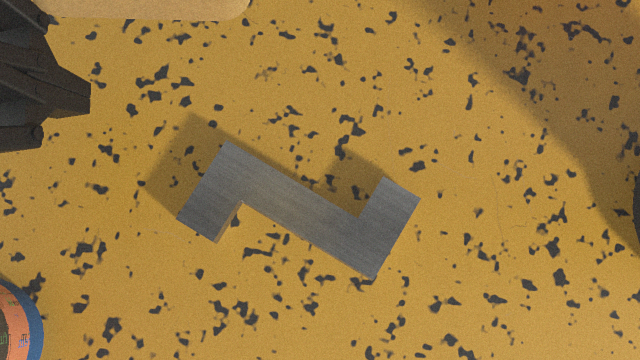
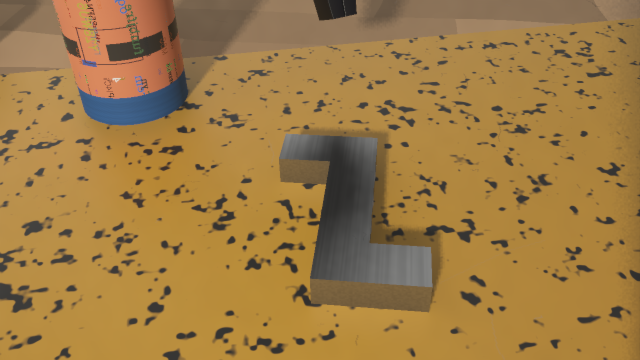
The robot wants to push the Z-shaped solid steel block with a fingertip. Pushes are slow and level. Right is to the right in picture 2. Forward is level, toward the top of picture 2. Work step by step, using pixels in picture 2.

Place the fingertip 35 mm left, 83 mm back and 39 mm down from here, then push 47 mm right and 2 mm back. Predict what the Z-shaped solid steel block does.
Center of mass: (348, 211)
Path: (254, 198) to (372, 200)
Looking along the push, its line passes 9 mm left of the center of mass.
Pushing on the left turns it clockwise.
Answer: It slides, and turns clockwise by about 35° (seen from above).
